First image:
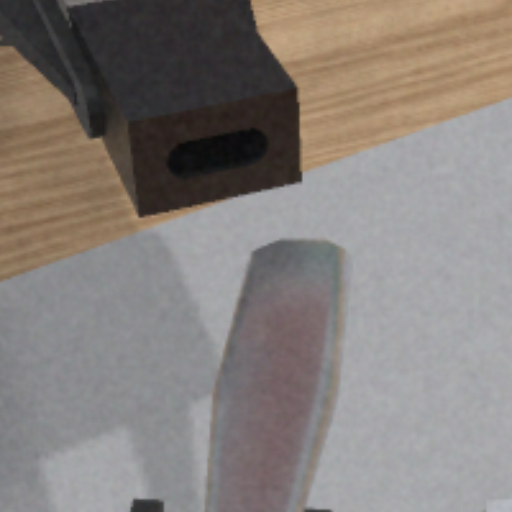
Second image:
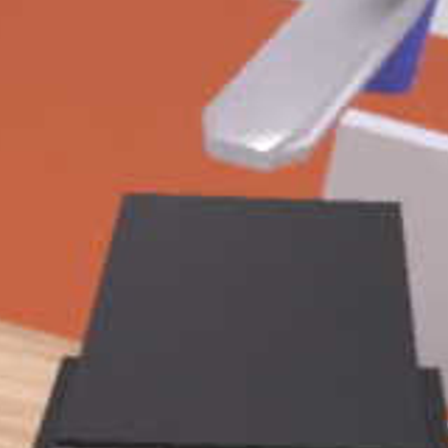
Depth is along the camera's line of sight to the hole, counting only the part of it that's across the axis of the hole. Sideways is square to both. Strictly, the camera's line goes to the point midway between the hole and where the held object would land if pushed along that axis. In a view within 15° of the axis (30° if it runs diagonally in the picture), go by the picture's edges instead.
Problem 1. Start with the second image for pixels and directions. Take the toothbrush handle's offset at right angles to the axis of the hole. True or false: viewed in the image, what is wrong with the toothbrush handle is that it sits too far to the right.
False
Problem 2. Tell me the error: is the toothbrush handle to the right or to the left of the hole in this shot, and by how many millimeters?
To the left, 3.2 millimeters
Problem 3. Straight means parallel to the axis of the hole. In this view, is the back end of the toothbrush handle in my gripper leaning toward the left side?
No
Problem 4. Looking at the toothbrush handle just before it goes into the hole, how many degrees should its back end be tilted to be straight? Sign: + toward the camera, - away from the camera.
-13°
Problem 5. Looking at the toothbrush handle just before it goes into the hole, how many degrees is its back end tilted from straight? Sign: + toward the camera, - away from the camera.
+13°
